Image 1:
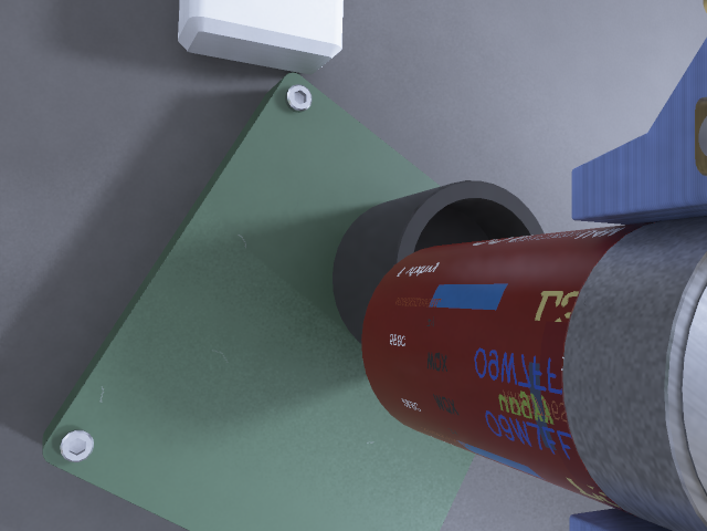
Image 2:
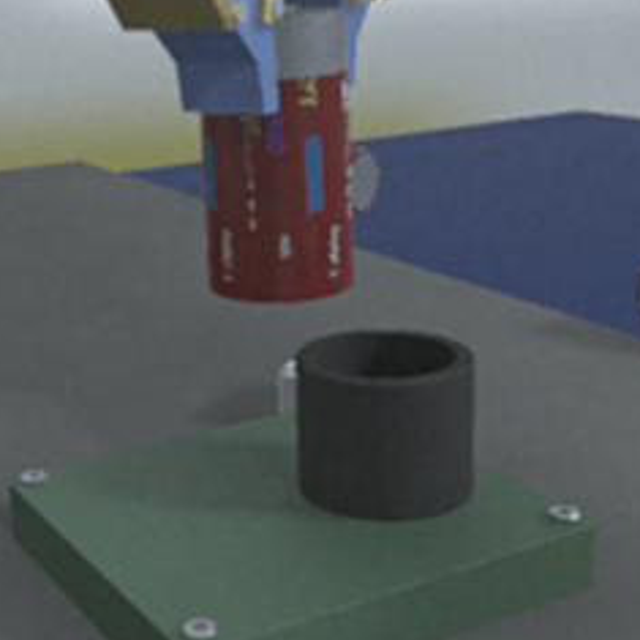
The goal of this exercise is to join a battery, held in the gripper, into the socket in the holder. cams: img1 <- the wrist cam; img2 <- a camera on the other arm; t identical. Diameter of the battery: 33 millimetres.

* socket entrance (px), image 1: (479,275)
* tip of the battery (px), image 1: (445,339)
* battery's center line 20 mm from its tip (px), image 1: (517,348)
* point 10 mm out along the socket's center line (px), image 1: (508,274)
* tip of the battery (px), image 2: (281,284)
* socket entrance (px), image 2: (383,354)
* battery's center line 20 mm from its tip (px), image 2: (277,198)
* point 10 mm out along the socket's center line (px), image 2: (383,313)
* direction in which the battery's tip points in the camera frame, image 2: [0.06, 0.97, 0.24]
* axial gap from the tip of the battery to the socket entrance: 18 mm
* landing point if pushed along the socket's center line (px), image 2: (283,359)
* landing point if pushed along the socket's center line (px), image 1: (397,334)

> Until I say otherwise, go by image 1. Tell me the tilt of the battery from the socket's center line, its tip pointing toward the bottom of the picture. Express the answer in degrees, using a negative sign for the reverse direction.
-1

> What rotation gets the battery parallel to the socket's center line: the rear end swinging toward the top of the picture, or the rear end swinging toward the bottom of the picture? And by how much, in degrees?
up, 1°

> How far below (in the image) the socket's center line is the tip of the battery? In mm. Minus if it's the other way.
12

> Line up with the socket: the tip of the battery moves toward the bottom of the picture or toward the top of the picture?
up

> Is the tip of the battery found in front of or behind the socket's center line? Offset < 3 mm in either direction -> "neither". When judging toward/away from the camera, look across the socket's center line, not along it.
in front

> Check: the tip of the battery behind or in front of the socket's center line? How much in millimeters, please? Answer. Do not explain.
in front, 20 mm

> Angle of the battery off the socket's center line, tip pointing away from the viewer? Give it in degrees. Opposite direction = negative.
0

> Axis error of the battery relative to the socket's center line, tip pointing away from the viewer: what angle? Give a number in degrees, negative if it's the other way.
0

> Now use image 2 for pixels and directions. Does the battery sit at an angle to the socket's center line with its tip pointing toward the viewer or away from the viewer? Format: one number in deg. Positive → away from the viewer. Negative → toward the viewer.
0
